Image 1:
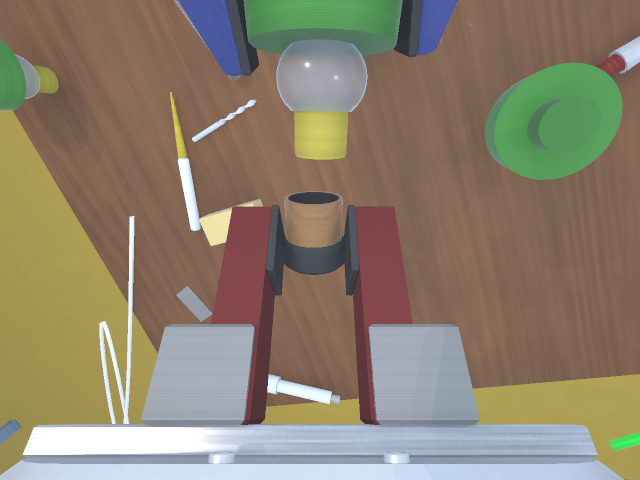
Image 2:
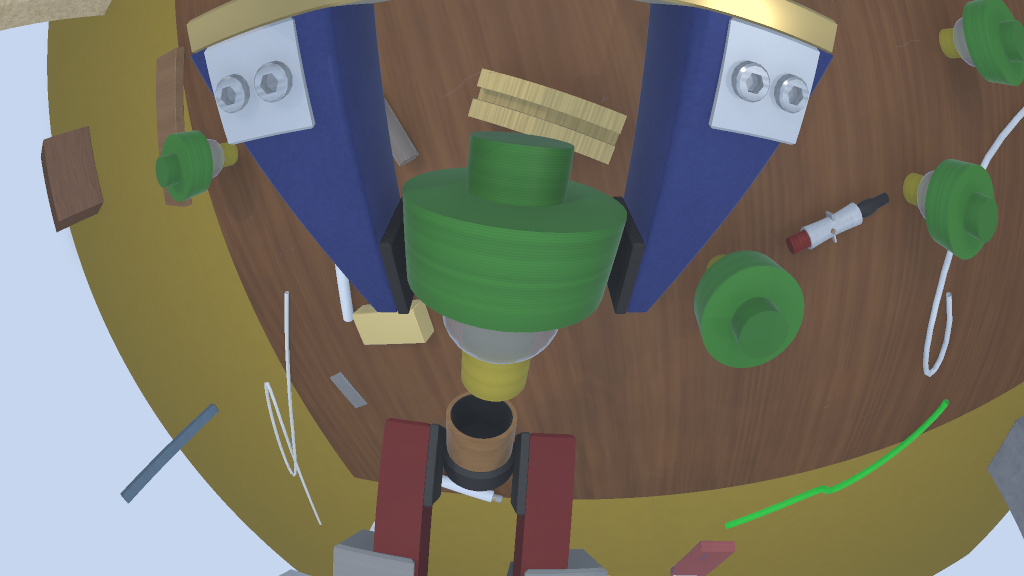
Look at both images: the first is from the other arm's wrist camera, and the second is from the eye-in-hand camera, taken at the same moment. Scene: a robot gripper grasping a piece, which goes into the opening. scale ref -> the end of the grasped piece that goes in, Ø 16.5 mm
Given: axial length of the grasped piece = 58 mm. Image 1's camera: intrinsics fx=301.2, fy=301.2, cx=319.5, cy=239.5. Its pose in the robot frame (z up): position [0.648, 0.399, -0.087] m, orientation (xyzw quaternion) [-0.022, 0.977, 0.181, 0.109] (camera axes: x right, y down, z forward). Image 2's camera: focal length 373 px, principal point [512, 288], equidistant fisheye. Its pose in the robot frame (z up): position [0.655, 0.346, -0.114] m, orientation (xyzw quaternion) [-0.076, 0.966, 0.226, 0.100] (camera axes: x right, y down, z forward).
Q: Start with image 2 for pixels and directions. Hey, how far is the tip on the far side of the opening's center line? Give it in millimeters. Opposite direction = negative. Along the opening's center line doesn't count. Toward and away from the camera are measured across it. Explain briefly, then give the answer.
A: Image 2: tip at [493, 379], opening at [481, 414]
Image 1: tip at [320, 155], opening at [313, 197]
Let g be the gap along the axis, d the offset away from image 2's camera, and s the offset to the right in image 2
s ≈ 2.3 mm
In image 2 it looks 9.3 mm out along the axis: 0.68 g + 0.74 d - 0.01 s = 9.3
In image 1 it looks 13.2 mm out along the axis: 0.97 g + 0.24 d = 13.2
Solving: g = 13.6 mm, d = 0.1 mm
So: +0.1

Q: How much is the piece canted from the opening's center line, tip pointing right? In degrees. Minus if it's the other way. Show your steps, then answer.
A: Tip at [493, 379]
50 mm back along its center line: [517, 179]
If it were straight, that would be at [513, 177]
The difference has a component of 4.2 px right
At about 5.3 px/mm, that's 4.2 / 5.3 = 0.8 mm
Its rear end leans asin(0.8 / 50) = 1° that way, so its tip points left
So: -1

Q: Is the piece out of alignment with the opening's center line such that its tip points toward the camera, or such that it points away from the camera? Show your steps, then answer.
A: Tip at [493, 379]
50 mm back along its center line: [517, 179]
If it were straight, that would be at [513, 177]
The difference has a component of 1.4 px toward the camera
At about 0.99 px/mm, that's 1.4 / 0.99 = 1.4 mm
Its rear end leans asin(1.4 / 50) = 2° that way, so its tip points away from the camera
So: Away
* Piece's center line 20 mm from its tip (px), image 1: [321, 85]
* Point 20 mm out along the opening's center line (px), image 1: [313, 134]
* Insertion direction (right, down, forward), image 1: [0.00, 0.93, 0.37]
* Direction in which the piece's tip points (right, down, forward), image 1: [-0.02, 0.92, 0.40]
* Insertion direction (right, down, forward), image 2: [-0.10, 0.88, 0.46]
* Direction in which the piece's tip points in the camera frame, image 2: [-0.11, 0.86, 0.49]
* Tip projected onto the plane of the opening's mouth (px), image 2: [490, 414]
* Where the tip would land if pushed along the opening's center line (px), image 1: [320, 197]

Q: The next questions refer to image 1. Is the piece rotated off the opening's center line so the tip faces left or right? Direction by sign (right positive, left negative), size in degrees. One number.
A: -1
